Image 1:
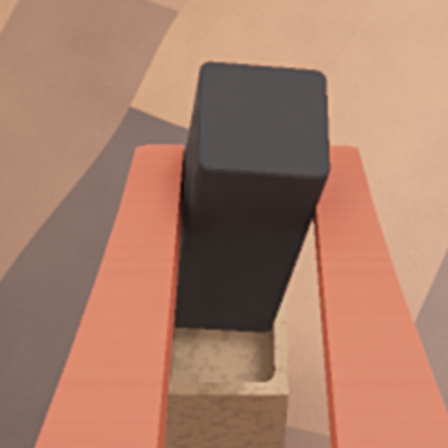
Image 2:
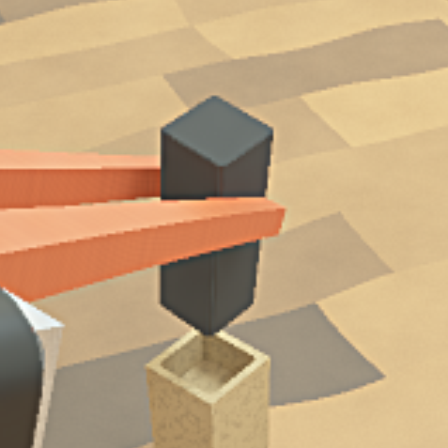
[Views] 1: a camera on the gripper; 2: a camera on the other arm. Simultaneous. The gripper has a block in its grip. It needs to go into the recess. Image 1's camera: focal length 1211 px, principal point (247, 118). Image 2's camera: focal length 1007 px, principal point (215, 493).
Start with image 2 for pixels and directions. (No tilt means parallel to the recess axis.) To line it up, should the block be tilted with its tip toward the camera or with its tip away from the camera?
Tilt it 6.5° with its tip toward the camera.

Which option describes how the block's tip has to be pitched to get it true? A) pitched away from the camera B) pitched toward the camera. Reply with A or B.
B

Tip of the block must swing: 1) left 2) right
2

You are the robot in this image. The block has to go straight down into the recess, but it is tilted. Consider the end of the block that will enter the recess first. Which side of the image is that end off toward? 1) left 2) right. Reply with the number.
1
